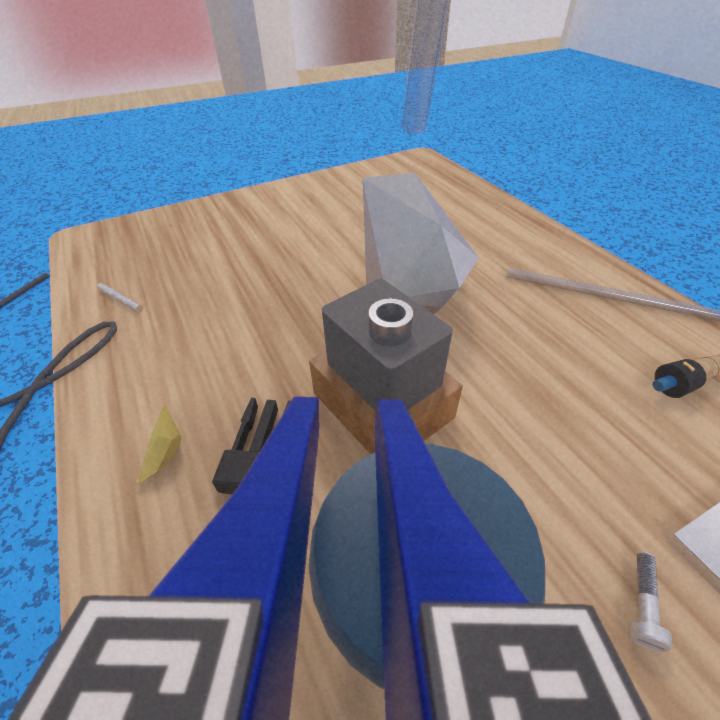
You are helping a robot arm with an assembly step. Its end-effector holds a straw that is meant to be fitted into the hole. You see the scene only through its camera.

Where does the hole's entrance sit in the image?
[390, 312]
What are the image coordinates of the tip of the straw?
[413, 127]
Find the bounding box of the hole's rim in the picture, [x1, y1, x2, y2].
[375, 302, 406, 322]
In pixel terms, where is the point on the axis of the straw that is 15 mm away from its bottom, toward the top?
[423, 60]
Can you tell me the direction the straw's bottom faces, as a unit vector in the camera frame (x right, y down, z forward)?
[-0.04, 0.54, 0.84]
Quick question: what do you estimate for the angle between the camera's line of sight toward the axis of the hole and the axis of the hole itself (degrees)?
50
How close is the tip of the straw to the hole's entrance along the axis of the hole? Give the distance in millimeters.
65.7 mm
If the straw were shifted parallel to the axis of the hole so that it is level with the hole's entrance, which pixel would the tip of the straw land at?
[400, 322]
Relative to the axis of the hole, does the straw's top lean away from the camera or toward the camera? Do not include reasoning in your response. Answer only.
toward
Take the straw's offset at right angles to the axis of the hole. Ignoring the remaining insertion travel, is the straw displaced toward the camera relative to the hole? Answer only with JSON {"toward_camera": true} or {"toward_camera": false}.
{"toward_camera": true}
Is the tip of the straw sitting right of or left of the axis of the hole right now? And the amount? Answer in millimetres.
3.8 mm right
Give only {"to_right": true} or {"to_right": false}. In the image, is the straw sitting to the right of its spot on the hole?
{"to_right": true}
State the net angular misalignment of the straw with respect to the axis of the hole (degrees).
11
